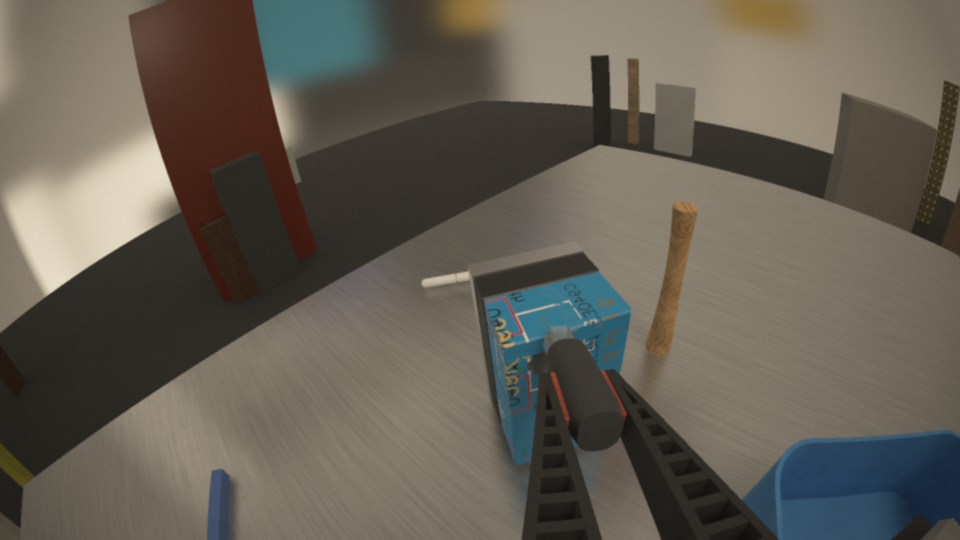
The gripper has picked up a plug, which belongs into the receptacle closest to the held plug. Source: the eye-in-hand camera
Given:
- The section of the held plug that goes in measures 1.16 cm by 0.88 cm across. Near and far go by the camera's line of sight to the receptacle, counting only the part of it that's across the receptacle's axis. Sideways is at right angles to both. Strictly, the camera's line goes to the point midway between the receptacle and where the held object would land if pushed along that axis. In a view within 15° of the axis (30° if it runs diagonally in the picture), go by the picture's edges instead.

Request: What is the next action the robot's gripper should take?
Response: Tilt the plug's rear end 3 degrees to the right and 21 degrees further from the camera, pivoting on its tip. Turn it 7 degrees anticlockwise, as seen from its rear end. Move the plug 10.0 mm to the left and 10.4 mm further from the camera. Then slide it straight in.
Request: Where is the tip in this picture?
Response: (557, 339)
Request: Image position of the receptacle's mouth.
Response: (541, 363)
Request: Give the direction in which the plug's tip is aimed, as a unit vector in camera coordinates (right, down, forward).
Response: [-0.01, -0.25, 0.97]
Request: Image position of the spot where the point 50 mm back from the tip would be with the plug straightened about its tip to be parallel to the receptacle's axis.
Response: (618, 446)
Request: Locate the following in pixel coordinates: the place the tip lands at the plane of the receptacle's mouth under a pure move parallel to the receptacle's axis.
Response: (555, 335)
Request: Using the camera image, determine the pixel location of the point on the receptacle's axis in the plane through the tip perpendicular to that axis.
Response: (543, 367)
